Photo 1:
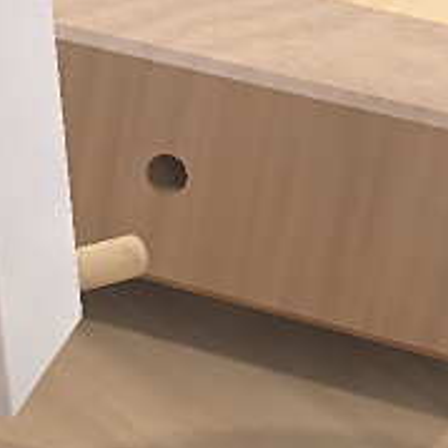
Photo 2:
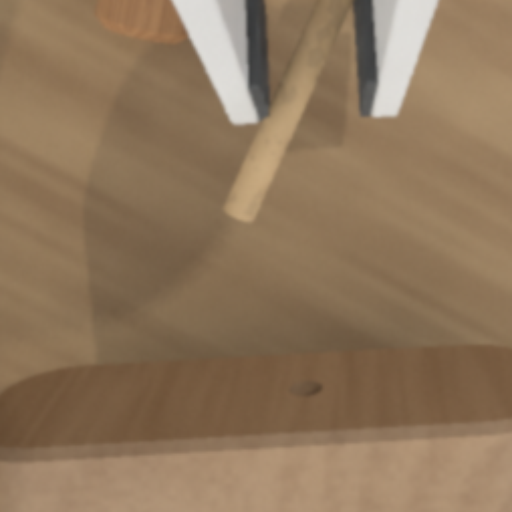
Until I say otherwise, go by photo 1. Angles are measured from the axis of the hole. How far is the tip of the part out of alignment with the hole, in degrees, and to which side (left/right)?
27 degrees, right
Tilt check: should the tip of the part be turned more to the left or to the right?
left
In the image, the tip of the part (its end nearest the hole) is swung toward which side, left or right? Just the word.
right
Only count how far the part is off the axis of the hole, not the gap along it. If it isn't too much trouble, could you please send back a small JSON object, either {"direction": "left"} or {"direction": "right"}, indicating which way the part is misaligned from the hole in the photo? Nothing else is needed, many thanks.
{"direction": "right"}
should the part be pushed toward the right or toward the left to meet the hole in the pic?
toward the left
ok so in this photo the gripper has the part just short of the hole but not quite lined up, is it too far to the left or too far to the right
too far to the right
